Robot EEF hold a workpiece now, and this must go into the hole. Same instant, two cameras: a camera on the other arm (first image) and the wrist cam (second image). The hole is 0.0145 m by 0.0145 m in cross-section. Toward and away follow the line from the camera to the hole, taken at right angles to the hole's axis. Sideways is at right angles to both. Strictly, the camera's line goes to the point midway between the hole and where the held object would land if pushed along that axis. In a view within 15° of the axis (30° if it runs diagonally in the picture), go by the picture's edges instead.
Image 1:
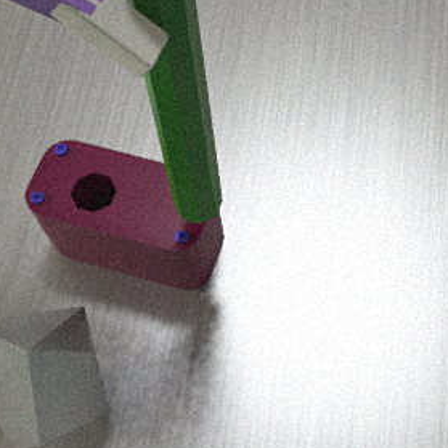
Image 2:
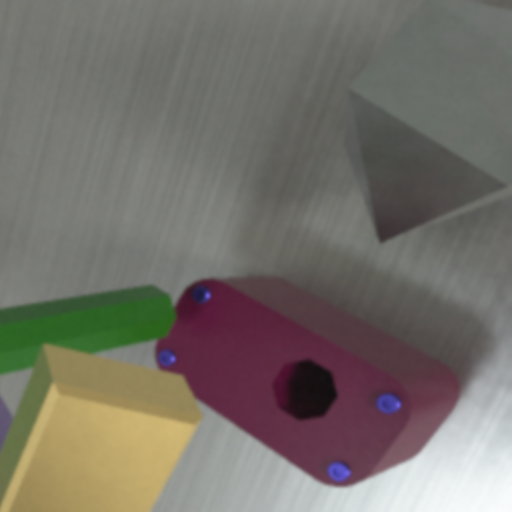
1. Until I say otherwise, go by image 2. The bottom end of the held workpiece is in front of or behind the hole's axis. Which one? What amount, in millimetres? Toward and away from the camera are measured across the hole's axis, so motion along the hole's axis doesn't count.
29.7 mm behind

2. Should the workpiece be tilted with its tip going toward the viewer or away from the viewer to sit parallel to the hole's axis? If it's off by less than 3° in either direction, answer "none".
none

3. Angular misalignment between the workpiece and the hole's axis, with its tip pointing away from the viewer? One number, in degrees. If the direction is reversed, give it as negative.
-2

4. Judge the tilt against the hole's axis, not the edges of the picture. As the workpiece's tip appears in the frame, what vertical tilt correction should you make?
Tip tilted down

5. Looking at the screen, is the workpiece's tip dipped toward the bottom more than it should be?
No
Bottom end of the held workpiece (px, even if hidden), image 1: (198, 204)
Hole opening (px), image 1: (93, 192)
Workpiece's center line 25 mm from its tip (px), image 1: (190, 158)
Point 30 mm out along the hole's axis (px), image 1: (70, 143)
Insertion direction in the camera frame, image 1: [0.01, 0.42, 0.91]
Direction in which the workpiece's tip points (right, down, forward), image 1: [0.00, 0.47, 0.88]
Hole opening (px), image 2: (303, 390)
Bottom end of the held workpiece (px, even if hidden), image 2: (151, 313)
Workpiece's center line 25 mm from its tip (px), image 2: (92, 324)
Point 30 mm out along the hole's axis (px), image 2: (243, 405)
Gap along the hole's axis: 11.9 mm
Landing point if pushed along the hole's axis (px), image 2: (175, 310)
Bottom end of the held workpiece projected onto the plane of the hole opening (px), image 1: (203, 221)
